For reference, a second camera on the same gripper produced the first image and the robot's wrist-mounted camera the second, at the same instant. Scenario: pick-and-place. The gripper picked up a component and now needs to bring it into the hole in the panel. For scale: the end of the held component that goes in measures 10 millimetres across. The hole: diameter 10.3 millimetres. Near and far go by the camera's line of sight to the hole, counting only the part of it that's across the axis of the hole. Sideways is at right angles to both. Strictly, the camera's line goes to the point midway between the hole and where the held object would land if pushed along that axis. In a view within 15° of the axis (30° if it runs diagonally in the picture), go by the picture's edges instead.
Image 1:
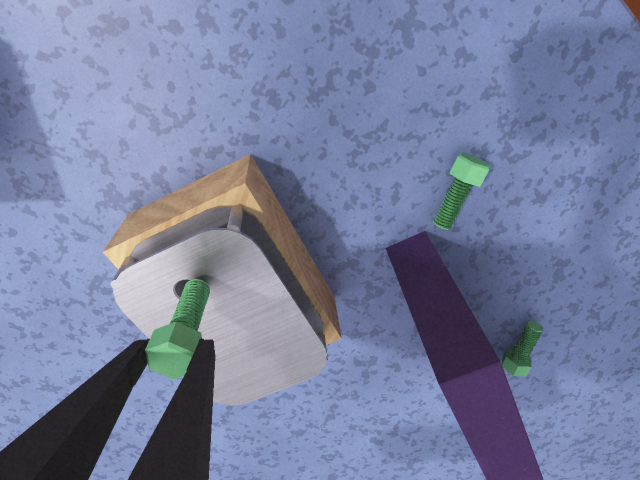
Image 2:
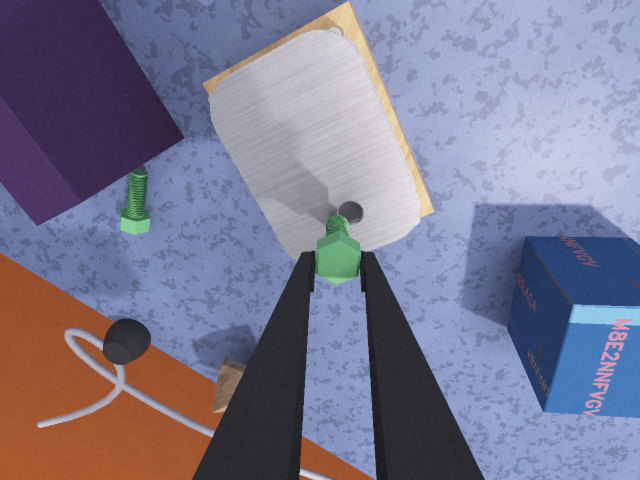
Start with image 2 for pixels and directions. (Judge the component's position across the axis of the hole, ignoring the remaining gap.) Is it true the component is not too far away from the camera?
No
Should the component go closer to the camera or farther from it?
Closer
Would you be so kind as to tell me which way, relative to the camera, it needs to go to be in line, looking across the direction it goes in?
Toward the camera
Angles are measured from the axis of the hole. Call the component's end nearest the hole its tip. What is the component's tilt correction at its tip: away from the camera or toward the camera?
The tip needs 4° toward the camera.
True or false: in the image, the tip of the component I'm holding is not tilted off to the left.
False
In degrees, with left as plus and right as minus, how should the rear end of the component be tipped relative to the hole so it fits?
+4°
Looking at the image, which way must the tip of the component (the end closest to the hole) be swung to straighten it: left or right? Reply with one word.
right
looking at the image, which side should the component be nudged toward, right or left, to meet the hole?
right
